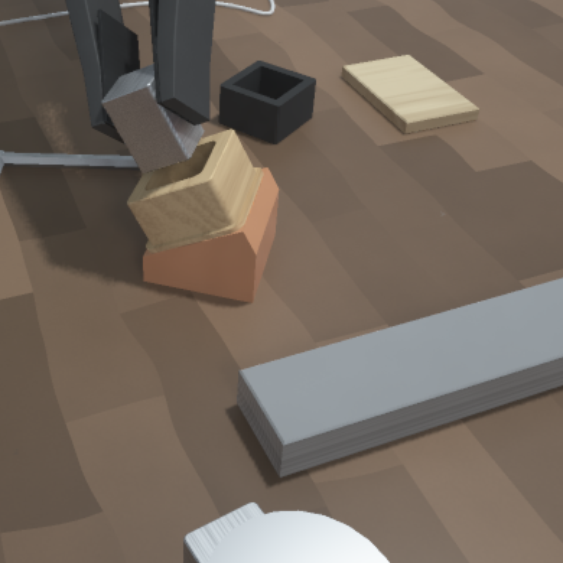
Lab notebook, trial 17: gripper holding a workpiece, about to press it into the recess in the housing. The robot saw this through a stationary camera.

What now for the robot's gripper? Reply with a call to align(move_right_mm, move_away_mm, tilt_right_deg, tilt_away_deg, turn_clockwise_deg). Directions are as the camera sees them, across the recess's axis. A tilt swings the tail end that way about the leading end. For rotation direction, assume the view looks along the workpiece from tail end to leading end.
align(-0.1, 0.8, 0, 0, 0)
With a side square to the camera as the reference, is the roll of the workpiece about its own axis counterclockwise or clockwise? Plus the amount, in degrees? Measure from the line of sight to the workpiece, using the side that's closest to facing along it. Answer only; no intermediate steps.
30.1° clockwise
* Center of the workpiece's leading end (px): (173, 152)
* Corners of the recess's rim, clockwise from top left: (162, 156), (218, 139), (200, 174), (142, 192)
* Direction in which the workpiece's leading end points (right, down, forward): [0.47, 0.80, 0.38]
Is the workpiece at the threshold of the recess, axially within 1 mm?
No
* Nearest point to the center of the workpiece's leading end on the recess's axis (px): (172, 151)
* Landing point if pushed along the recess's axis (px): (181, 166)
